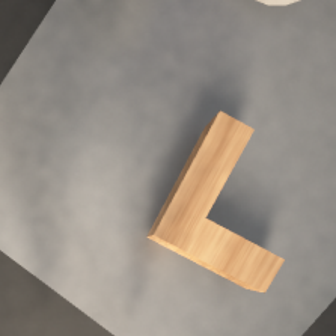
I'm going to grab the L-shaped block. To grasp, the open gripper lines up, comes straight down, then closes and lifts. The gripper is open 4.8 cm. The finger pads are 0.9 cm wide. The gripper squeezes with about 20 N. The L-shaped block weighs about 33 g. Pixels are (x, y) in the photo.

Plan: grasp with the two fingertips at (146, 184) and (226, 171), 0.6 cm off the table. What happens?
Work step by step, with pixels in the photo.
Way in: a finger hits the L-shaped block at (238, 154).
Answer: A finger hits the L-shaped block on the way in.
